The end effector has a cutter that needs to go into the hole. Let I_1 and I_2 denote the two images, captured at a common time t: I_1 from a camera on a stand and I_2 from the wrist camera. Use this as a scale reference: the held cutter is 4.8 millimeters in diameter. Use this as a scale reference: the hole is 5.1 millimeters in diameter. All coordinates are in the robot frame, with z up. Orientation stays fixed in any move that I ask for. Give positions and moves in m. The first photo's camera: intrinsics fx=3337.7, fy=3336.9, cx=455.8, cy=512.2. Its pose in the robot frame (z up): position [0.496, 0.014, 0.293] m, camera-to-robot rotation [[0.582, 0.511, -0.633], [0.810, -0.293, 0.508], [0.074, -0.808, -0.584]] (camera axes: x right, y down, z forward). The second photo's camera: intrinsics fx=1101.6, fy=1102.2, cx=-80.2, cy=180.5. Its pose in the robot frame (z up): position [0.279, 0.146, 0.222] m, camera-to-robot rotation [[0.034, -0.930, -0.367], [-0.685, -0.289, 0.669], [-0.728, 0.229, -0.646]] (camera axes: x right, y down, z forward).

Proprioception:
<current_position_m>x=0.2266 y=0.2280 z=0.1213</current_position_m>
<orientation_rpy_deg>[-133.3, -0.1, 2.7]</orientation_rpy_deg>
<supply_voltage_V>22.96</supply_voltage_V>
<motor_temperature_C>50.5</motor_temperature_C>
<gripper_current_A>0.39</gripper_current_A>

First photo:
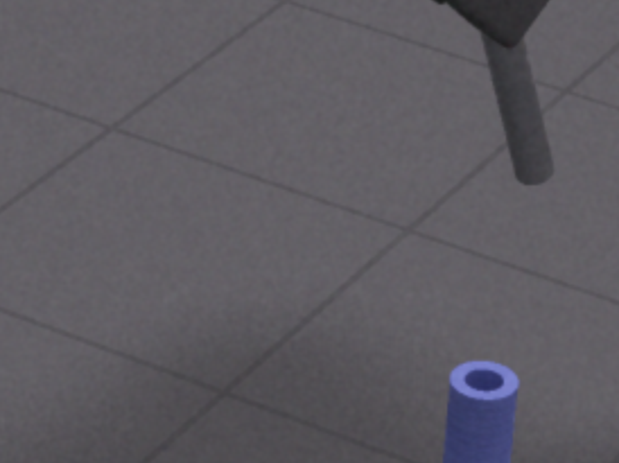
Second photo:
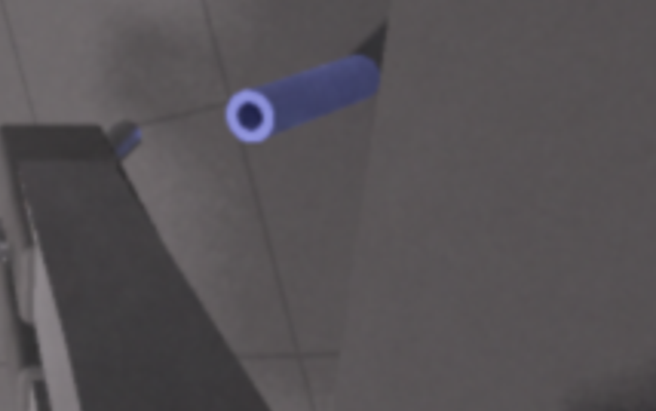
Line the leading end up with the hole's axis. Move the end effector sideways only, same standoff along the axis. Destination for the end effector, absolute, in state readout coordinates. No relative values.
x=0.2242 y=0.2250 z=0.1213
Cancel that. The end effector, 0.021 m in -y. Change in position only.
x=0.0000 y=-0.0210 z=0.0000
